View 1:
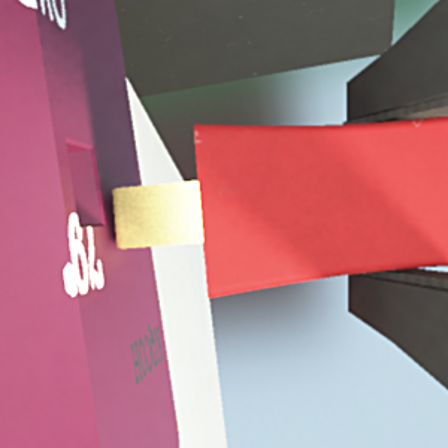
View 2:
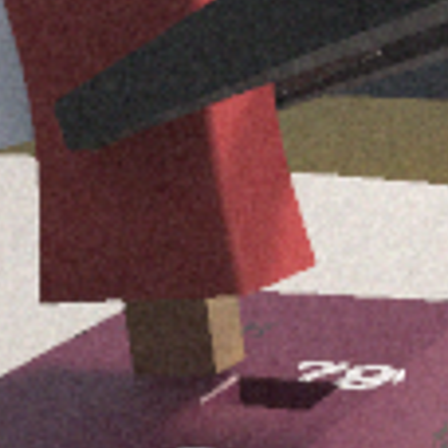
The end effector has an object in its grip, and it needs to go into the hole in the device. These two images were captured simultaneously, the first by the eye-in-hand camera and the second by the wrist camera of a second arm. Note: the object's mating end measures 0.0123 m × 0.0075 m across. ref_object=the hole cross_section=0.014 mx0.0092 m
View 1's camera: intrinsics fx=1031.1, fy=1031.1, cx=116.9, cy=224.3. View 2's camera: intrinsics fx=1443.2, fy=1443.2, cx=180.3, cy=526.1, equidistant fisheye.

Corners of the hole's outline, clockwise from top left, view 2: (201, 400), (238, 375), (339, 384), (305, 410)
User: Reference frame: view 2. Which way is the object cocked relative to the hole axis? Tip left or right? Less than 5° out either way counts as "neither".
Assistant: neither
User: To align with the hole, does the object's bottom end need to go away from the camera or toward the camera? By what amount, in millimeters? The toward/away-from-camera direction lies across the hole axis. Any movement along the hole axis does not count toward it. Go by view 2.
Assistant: 10.7 mm toward
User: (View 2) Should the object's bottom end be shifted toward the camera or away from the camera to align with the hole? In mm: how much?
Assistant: 10.7 mm toward
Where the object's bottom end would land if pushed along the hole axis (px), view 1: (114, 219)
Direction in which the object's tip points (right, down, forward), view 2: [0.14, 0.94, 0.32]
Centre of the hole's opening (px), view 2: (270, 392)
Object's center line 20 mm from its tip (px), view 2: (167, 213)
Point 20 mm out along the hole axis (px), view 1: (257, 156)
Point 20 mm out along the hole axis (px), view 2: (254, 231)
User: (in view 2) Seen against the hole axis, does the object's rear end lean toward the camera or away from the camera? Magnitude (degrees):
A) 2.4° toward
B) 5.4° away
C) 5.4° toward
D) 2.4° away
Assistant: B
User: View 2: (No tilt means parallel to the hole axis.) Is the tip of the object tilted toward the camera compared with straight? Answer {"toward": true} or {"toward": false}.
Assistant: {"toward": true}
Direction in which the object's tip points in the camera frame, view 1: [-0.99, 0.08, 0.12]
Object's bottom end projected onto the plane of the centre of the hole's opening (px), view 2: (190, 373)
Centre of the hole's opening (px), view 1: (86, 184)
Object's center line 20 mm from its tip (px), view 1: (276, 206)
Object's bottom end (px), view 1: (120, 218)
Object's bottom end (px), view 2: (189, 367)
